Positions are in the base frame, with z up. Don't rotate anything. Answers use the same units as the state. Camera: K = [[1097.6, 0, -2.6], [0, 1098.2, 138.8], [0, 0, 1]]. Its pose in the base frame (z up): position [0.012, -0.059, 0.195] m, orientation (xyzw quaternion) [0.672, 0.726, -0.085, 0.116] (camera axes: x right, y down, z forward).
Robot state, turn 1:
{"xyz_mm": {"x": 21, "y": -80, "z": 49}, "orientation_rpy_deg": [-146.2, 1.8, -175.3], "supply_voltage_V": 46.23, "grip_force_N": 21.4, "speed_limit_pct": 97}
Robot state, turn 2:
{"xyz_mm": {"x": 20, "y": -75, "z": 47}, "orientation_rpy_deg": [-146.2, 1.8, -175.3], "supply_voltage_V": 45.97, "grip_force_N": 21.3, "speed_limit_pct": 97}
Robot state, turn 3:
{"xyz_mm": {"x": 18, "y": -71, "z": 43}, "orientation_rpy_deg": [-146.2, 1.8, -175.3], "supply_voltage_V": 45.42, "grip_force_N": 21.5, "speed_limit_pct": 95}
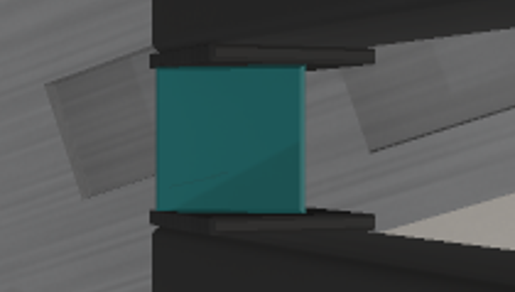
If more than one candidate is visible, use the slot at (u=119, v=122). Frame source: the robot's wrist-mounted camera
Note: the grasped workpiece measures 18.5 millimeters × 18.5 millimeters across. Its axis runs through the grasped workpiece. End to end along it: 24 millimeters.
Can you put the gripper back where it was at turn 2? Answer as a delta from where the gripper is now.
{"x": 2, "y": -4, "z": 4}
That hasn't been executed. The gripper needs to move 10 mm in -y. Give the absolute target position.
{"x": 18, "y": -81, "z": 43}
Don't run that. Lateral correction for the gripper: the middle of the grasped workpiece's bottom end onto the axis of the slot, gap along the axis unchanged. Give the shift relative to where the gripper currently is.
{"x": -1, "y": -20, "z": 0}
